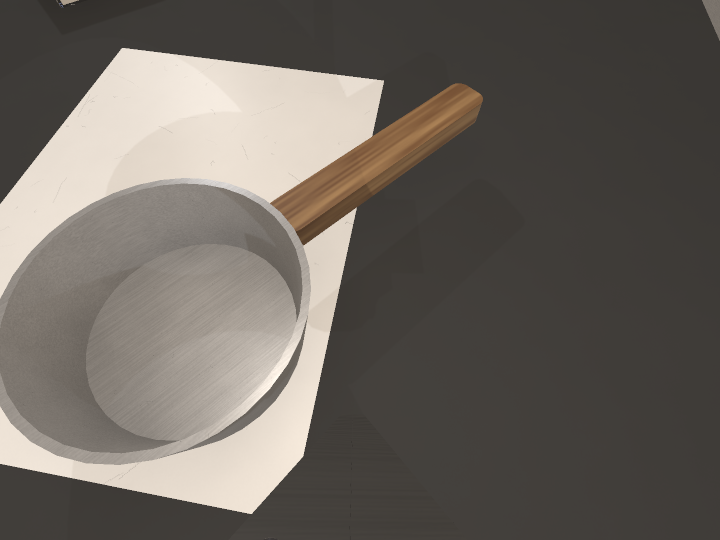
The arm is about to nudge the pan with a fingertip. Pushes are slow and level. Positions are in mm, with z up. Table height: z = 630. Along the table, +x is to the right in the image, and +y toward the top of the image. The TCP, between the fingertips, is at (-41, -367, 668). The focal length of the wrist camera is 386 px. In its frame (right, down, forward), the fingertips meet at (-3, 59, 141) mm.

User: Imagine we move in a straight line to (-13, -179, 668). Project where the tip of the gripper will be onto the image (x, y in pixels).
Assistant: (402, 94)

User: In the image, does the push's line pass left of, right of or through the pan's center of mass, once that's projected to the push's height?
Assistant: Right of it

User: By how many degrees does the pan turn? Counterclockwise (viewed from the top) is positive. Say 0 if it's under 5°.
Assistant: 15
